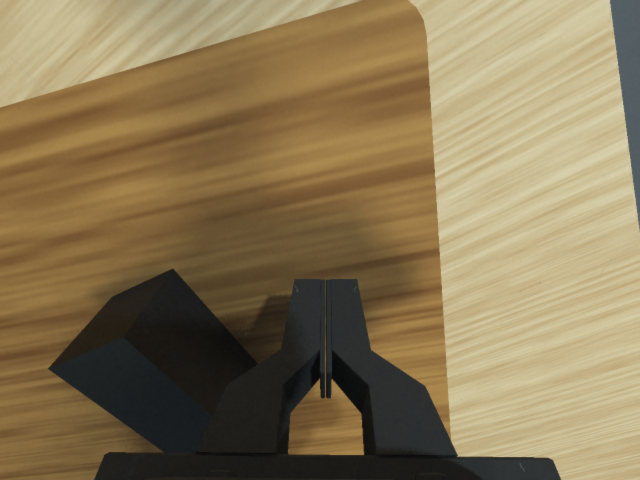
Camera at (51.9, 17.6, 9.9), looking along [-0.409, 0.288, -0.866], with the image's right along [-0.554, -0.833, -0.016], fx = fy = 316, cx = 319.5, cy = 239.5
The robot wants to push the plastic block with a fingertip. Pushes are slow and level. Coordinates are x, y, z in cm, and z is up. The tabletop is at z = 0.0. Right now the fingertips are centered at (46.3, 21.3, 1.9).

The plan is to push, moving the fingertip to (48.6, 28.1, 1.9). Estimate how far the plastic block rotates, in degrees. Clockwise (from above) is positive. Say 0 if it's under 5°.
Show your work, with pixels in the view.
The push goes from (325, 296) to (130, 334).
In the view, it goes mostly left.
The center of mass is at (178, 370). Projected to the push's height, it's at (176, 374).
The push's line passes above the center of mass.
Pushing left, above the center of mass, turns it counterclockwise.
Answer: -47
